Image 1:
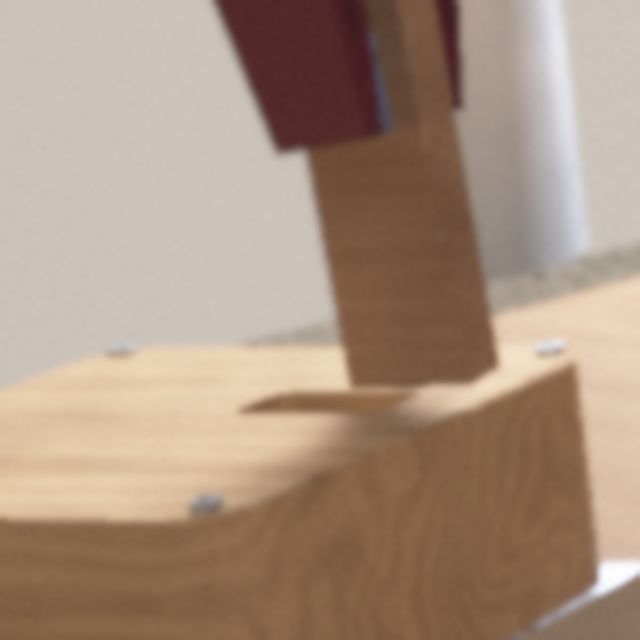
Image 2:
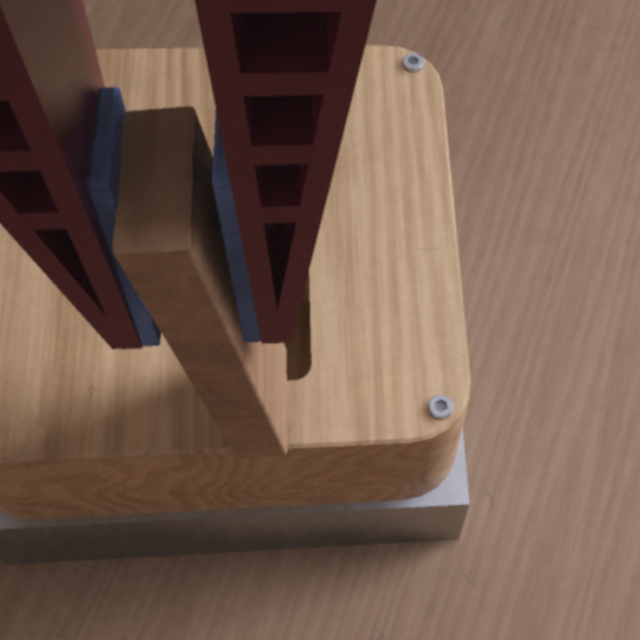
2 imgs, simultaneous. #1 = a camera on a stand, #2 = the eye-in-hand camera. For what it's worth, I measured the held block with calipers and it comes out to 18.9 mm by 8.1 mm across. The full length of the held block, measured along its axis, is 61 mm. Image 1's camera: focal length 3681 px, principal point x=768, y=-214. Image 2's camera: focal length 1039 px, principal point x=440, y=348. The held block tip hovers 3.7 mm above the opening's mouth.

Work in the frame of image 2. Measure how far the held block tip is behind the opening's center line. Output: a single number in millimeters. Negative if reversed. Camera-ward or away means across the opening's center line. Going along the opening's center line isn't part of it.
-16.3
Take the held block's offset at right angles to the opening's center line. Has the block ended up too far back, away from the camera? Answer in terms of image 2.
No
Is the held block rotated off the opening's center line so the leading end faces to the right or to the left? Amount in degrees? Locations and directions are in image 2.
5° right
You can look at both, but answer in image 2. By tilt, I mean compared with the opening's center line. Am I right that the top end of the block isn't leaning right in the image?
Yes
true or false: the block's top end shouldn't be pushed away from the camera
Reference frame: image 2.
true
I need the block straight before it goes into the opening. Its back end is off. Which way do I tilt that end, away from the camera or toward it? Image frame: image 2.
Toward the camera.
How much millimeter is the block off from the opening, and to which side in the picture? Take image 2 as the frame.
4.5 mm to the left
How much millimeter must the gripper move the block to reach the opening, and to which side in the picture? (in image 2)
4.5 mm to the right
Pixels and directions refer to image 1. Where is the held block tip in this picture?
x=425, y=377
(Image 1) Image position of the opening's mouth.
x=327, y=402
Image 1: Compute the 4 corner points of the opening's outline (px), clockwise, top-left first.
x=226, y=413, x=281, y=390, x=428, y=391, x=374, y=414
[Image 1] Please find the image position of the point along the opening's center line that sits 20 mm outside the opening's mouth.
x=309, y=251
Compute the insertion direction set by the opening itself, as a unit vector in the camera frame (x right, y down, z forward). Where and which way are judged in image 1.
[0.11, 0.99, 0.05]
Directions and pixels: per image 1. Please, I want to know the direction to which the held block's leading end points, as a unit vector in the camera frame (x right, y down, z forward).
[0.17, 0.98, 0.13]
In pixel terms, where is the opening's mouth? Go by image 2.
x=273, y=318
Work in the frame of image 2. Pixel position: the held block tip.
x=261, y=401
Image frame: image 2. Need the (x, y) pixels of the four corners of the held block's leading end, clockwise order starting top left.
x=237, y=351, x=286, y=346, x=287, y=455, x=235, y=459
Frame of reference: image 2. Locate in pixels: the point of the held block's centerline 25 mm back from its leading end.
x=227, y=329
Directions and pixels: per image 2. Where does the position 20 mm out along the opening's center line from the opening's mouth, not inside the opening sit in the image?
x=262, y=257
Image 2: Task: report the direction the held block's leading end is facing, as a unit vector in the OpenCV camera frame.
[0.03, 0.44, 0.90]
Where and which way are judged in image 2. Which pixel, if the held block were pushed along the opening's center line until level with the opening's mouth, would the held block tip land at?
x=263, y=410
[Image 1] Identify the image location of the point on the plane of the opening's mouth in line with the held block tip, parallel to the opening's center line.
x=428, y=405
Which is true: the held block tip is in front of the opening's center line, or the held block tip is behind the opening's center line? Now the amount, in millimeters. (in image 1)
11.0 mm in front
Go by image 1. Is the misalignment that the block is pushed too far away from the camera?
No
